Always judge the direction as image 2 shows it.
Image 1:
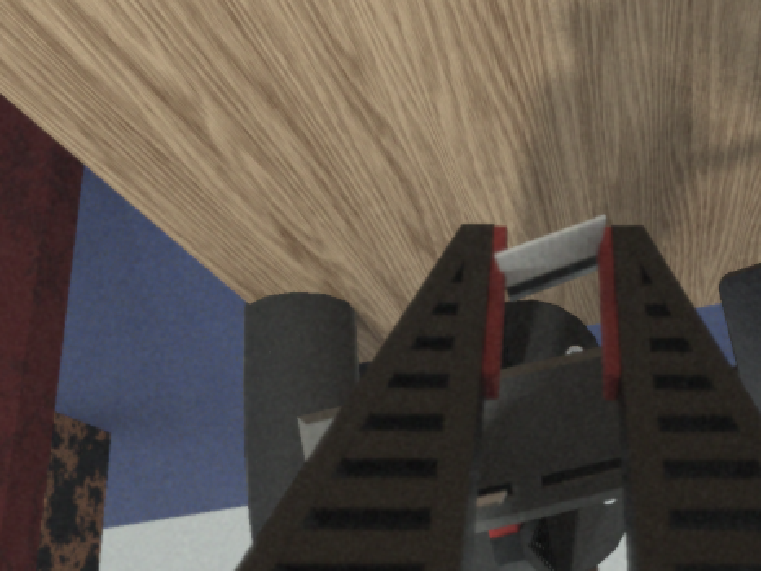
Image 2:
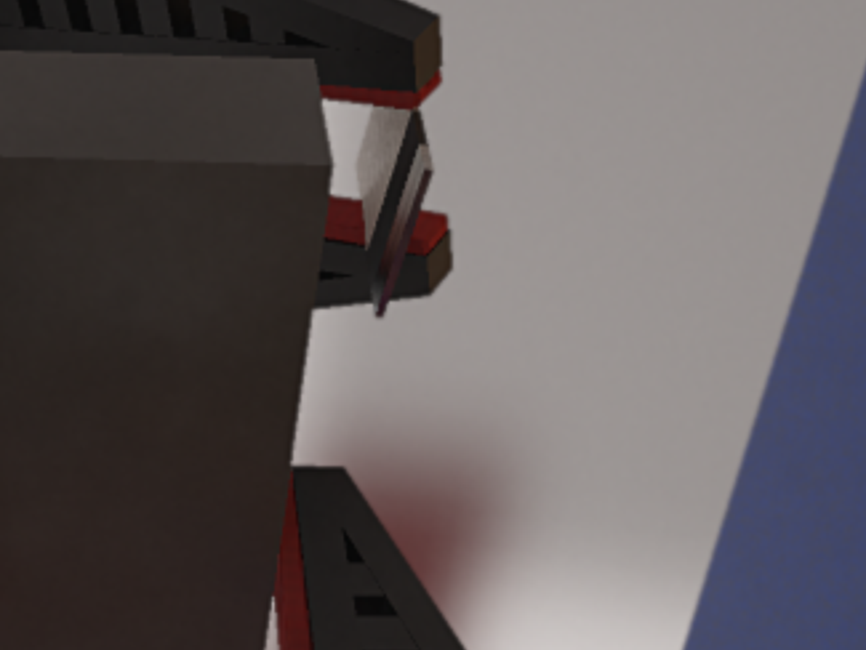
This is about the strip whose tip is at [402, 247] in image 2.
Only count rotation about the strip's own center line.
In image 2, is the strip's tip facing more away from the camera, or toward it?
toward
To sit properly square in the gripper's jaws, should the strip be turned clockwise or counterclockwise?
counterclockwise
